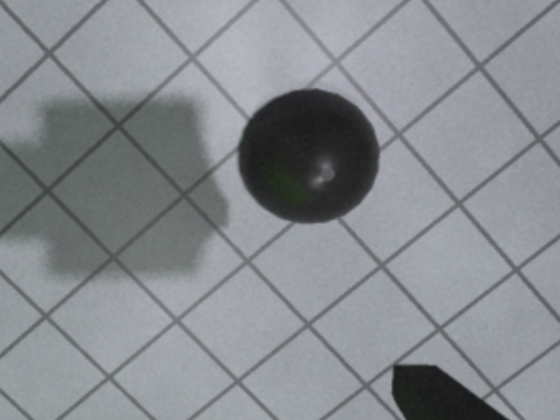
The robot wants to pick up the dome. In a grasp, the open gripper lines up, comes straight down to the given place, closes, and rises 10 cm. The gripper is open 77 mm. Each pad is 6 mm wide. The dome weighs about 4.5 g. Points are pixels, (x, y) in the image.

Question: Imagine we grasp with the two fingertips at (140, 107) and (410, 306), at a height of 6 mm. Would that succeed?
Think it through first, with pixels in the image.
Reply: Way in: clear.
The fingers overlap it by 5 mm from their tips.
They only catch its edge, so the first finger pushes it aside.
Answer: No.
